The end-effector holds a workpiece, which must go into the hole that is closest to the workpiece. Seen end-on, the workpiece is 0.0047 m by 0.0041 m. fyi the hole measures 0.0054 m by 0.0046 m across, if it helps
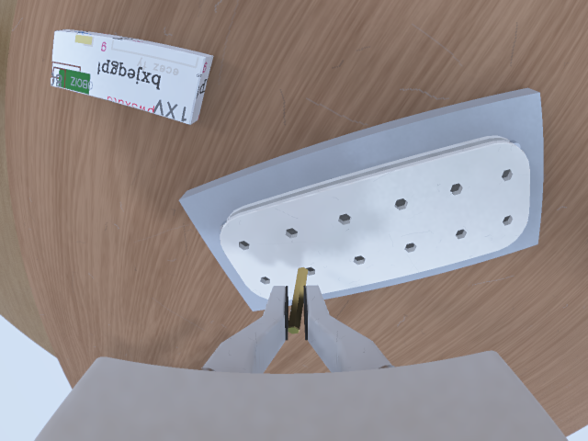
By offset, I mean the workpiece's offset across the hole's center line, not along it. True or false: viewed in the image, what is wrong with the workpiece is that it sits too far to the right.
False

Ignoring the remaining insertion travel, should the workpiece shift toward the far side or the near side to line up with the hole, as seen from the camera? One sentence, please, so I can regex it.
It should shift toward the far side.

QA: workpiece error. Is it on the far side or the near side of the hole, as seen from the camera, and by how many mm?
Near side, 6.7 mm

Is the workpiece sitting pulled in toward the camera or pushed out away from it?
Pulled in toward the camera, 6.7 mm.
